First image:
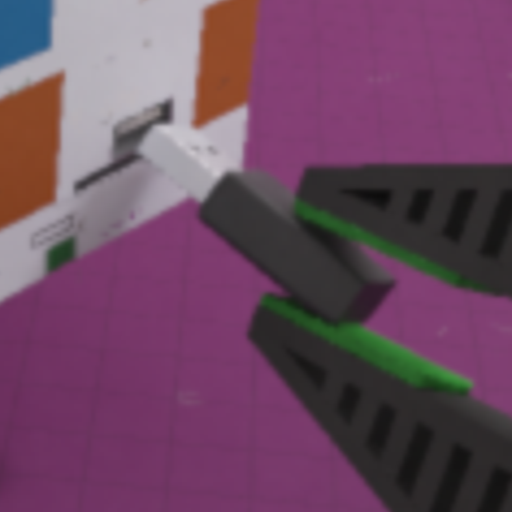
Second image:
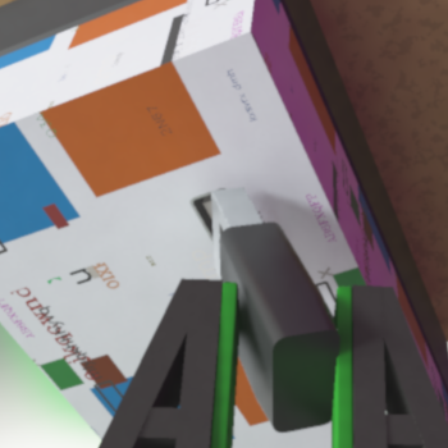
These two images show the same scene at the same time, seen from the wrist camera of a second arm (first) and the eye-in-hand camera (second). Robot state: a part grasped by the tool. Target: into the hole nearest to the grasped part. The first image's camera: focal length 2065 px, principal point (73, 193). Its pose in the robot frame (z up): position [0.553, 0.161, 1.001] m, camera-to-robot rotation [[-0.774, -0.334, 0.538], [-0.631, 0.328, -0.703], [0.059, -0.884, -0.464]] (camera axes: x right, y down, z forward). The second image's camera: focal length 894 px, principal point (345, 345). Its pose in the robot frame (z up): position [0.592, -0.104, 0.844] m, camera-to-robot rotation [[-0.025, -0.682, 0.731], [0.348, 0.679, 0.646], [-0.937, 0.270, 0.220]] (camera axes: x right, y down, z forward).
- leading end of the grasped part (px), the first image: (163, 137)
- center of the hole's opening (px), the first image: (142, 129)
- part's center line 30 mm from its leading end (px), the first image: (333, 277)
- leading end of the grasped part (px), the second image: (228, 227)
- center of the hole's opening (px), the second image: (228, 230)
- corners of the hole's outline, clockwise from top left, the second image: (191, 200), (224, 189), (262, 258), (230, 268)
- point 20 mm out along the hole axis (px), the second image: (216, 324)
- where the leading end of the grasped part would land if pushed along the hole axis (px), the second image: (229, 218)
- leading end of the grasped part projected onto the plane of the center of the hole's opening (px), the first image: (150, 132)

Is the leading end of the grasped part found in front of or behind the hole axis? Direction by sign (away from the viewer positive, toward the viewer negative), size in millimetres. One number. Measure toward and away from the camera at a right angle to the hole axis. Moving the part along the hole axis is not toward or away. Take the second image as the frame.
-2.1

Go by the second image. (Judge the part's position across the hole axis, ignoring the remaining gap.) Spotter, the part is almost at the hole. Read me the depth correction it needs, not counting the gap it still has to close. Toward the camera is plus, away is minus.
-2.1 mm

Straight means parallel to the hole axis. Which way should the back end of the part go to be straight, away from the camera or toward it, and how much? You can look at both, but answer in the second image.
Away from the camera, 9 degrees.

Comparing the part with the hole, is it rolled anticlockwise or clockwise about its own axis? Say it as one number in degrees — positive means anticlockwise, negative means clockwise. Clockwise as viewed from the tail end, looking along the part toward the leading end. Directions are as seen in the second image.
-24

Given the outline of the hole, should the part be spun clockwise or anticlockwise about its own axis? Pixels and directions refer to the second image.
anticlockwise

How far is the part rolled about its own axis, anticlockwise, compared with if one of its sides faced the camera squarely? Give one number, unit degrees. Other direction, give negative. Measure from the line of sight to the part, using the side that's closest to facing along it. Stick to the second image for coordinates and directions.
-22

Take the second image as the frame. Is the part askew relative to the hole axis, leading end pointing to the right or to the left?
left

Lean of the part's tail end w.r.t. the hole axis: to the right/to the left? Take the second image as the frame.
right

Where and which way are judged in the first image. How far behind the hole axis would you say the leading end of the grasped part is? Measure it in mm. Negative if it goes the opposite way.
2.1

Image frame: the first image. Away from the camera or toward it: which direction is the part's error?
Away from the camera.
